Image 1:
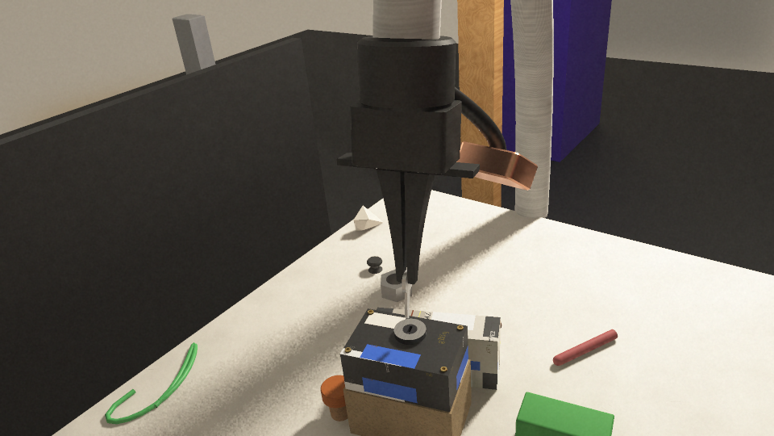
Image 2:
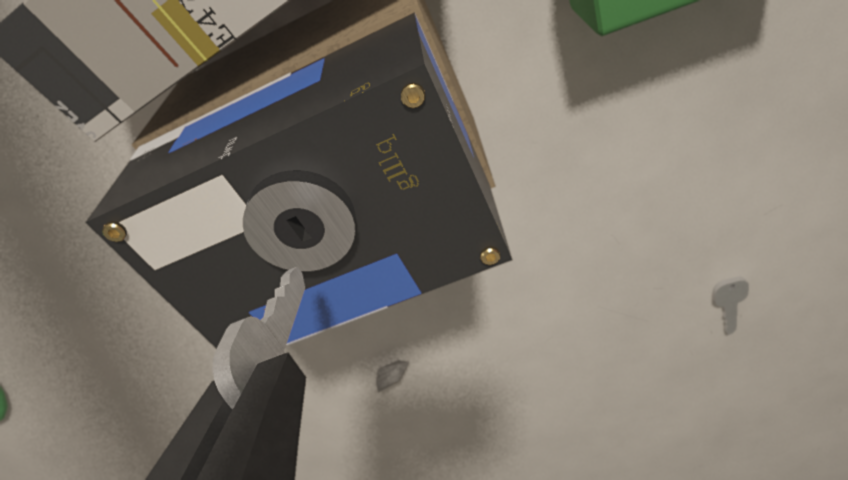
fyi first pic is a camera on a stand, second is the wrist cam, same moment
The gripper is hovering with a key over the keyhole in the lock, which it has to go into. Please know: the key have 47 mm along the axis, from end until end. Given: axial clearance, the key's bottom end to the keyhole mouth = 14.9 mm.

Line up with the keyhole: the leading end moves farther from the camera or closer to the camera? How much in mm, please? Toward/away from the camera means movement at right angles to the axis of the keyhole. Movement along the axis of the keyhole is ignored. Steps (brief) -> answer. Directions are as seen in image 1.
Image 1: leading end at (407, 317), keyhole at (409, 329)
Image 2: leading end at (295, 271), keyhole at (299, 229)
Let g be the gap along the axis, d the offset away from image 1's camera, and s the offset to the right in image 1
s ≈ -1.4 mm
In image 1 it looks 10.2 mm out along the axis: 0.76 g + 0.65 d = 10.2
In image 2 it looks 10.5 mm out along the axis: 0.6 g - 0.38 d - 0.71 s = 10.5
Solving: g = 14.8 mm, d = -1.6 mm
Answer: farther, 1.6 mm
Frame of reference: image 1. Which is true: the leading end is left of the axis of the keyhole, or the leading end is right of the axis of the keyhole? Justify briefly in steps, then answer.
Leading end at (407, 317), keyhole at (409, 329)
Gap along the axis ≈ 14.9 mm
Pushed straight in, it lands at (408, 330)
Its miss has a component of 1.5 px left
Scale that way ≈ 1.1 px/mm
Offset = 1.5 / 1.1 = 1.4 mm
Answer: left
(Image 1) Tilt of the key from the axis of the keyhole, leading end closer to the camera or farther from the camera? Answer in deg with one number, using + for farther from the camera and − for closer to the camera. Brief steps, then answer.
Leading end at (407, 317)
30 mm back along its center line: (407, 288)
If it were straight, that would be at (405, 290)
The difference has a component of 3.2 px farther from the camera
At about 0.69 px/mm, that's 3.2 / 0.69 = 4.6 mm
Its back end leans asin(4.6 / 30) = 9° that way, so its leading end points closer to the camera
Answer: -9
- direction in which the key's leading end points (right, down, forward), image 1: [0.01, 0.93, 0.36]
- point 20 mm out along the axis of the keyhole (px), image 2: (290, 278)
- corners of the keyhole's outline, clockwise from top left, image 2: (286, 219), (295, 215), (312, 237), (302, 241)
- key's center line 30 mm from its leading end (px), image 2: (266, 348)
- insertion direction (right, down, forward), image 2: [-0.06, -0.61, 0.79]
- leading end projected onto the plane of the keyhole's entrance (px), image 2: (301, 235)
